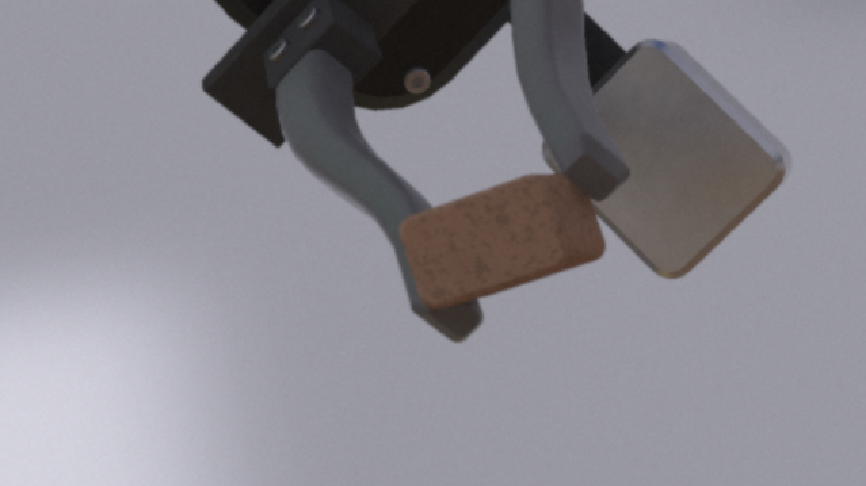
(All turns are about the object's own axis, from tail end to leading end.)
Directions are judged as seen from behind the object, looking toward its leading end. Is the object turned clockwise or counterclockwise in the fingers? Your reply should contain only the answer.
Counterclockwise

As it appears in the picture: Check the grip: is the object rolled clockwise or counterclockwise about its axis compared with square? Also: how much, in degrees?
Clockwise, 25.5 degrees

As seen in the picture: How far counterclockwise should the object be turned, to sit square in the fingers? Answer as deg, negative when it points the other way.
25.5
